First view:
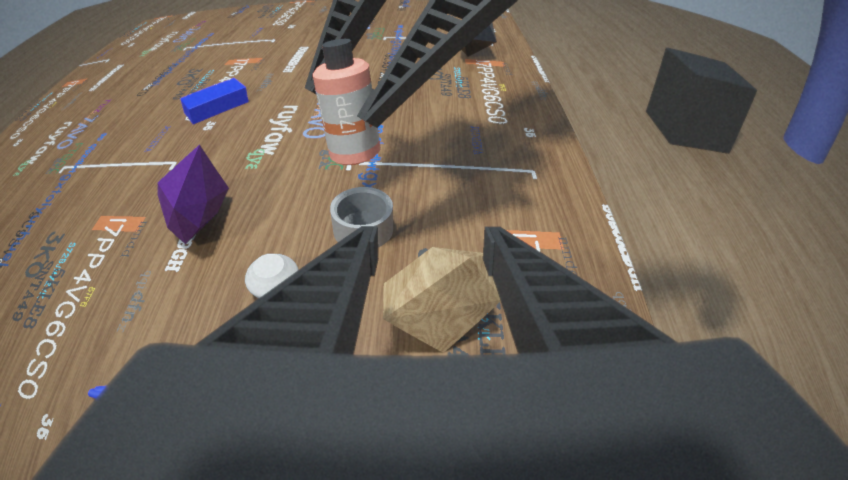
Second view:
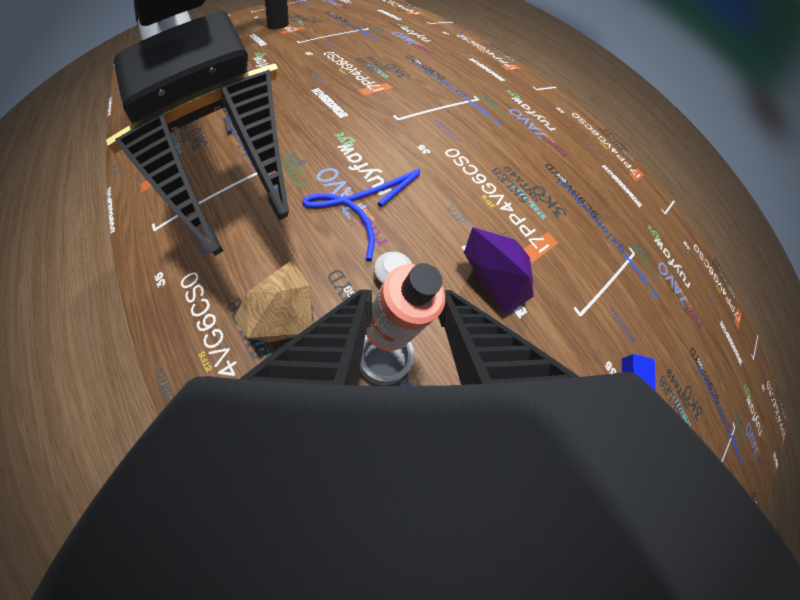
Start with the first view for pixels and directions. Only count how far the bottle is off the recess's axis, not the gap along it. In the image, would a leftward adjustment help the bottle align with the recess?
No
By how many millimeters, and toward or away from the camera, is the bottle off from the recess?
5.4 mm toward the camera.
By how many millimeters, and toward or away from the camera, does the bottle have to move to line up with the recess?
5.4 mm away from the camera.
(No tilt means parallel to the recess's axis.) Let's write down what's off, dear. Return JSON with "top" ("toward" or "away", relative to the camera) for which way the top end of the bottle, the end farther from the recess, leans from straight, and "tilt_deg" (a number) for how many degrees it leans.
{"top": "away", "tilt_deg": 6}
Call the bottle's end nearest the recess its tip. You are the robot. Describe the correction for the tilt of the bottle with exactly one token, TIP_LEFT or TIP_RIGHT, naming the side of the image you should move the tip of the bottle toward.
TIP_LEFT
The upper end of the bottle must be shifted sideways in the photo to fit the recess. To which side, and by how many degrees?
Right, 6°
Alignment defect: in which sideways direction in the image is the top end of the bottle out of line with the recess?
Left
